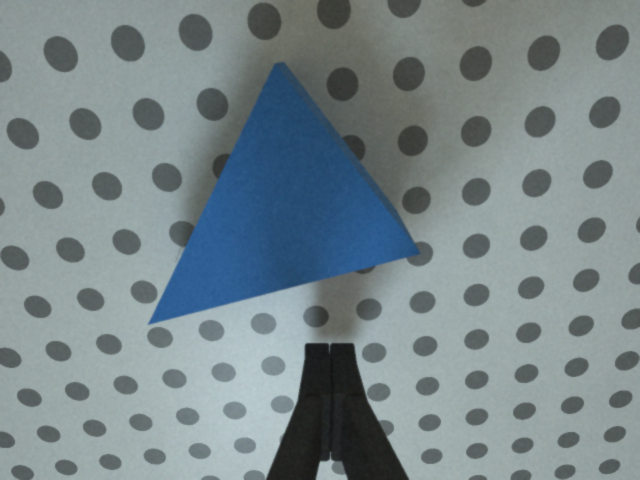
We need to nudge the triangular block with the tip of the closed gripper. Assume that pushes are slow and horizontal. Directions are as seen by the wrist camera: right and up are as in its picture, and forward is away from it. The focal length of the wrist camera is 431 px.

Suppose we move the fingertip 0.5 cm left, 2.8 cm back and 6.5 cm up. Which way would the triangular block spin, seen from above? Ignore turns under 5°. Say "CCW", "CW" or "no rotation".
CCW

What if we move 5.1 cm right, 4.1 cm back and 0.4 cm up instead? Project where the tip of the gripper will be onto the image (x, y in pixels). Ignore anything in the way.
(589, 421)

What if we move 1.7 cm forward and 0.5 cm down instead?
(327, 375)
